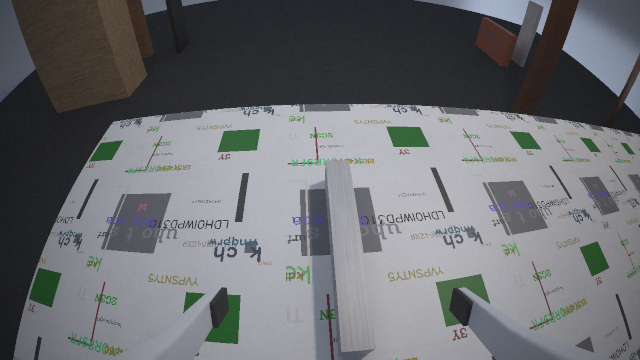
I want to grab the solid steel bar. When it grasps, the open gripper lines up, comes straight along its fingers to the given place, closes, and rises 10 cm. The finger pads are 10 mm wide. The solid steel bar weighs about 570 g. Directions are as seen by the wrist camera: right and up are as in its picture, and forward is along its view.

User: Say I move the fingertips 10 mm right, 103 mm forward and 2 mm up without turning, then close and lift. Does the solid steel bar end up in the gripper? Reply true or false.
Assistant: true
